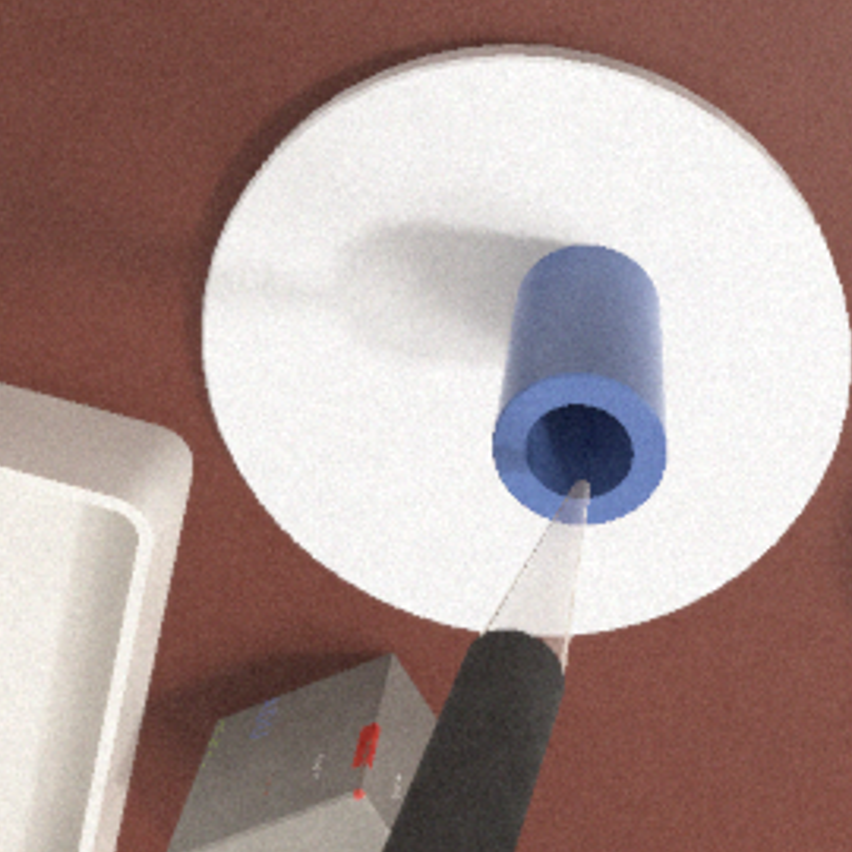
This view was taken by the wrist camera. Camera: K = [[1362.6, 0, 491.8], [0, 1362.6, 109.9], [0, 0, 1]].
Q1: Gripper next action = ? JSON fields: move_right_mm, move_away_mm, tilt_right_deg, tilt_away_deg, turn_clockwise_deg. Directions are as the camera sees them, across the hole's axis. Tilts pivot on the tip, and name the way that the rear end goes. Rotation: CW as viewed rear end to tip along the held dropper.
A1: {"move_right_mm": -0.7, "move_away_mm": -2.8, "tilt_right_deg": 9, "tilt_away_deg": 2, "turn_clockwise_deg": 0}
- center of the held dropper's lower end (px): (582, 486)
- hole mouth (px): (579, 452)
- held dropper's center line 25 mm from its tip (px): (542, 596)
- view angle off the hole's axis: 32°
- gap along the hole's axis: 4.3 mm
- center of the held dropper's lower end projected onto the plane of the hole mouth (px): (583, 469)
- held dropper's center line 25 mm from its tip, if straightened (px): (575, 606)
